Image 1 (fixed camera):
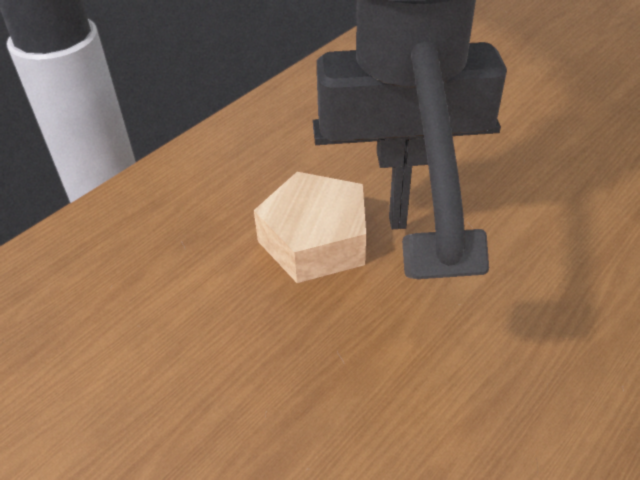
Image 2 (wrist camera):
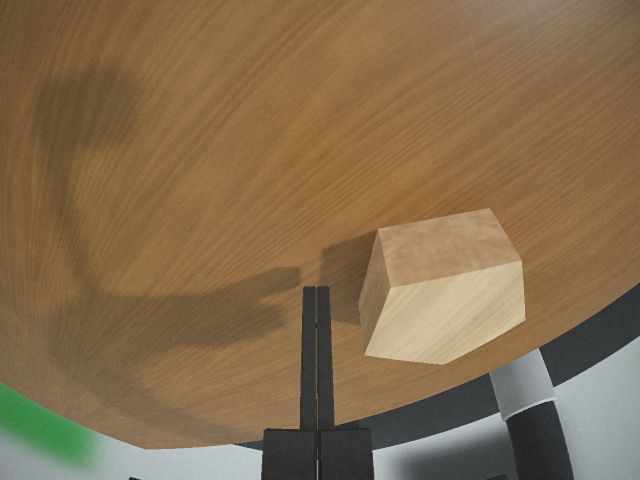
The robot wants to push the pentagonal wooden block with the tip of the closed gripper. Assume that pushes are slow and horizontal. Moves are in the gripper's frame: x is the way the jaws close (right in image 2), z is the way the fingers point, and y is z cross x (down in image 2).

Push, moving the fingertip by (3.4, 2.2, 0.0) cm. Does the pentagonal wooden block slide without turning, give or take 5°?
No.
